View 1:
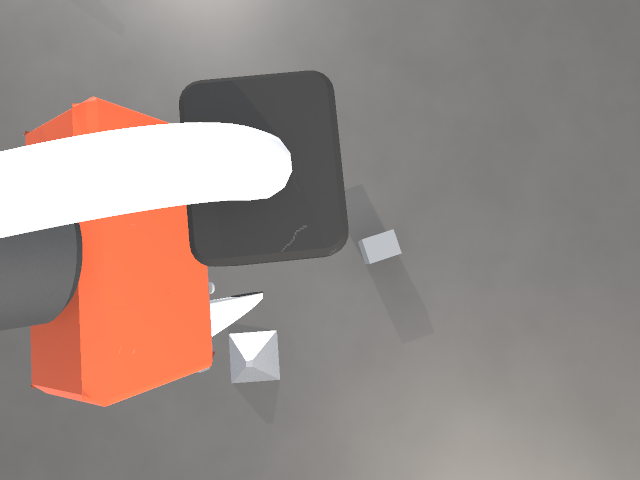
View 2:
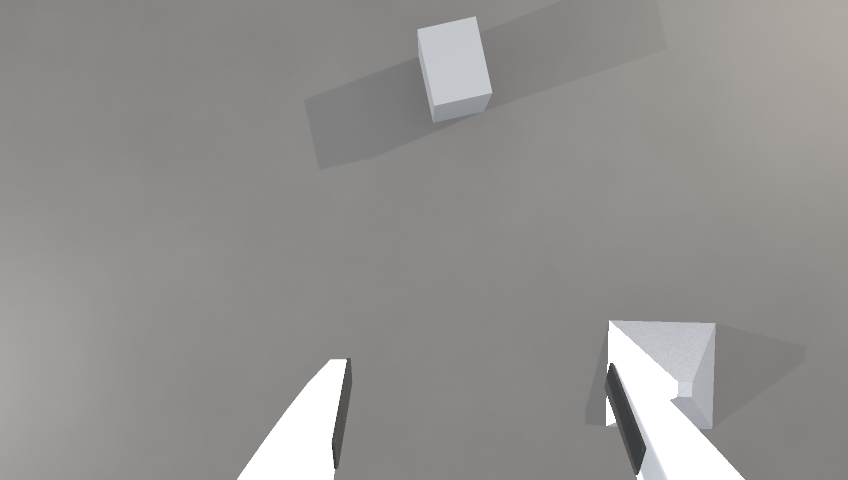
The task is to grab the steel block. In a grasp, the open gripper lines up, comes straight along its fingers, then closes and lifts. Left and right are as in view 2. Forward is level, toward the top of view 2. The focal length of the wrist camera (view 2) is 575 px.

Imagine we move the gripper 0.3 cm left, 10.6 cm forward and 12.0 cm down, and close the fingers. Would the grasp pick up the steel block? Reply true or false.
true

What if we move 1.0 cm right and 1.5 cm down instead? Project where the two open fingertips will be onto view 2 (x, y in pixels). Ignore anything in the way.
(410, 353) and (634, 357)

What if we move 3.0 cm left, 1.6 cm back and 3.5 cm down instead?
(248, 399) and (440, 403)
